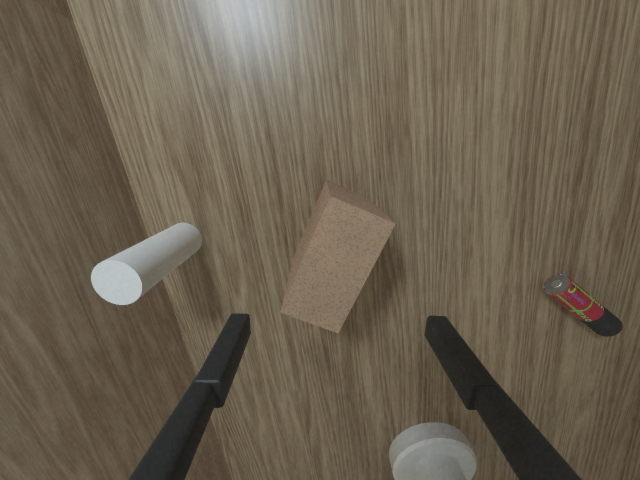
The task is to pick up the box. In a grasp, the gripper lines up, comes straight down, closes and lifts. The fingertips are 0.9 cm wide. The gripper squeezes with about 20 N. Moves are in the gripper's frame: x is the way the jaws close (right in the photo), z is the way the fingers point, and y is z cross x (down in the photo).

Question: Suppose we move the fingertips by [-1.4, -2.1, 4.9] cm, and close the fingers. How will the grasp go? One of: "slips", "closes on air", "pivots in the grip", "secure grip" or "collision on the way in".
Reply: secure grip
